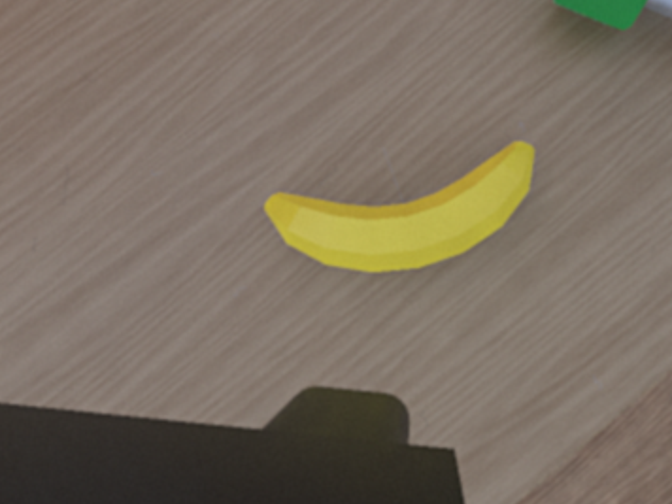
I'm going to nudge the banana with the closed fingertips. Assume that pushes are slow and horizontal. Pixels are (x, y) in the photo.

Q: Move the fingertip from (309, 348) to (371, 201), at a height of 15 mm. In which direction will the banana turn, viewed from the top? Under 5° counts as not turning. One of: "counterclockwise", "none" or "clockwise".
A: clockwise
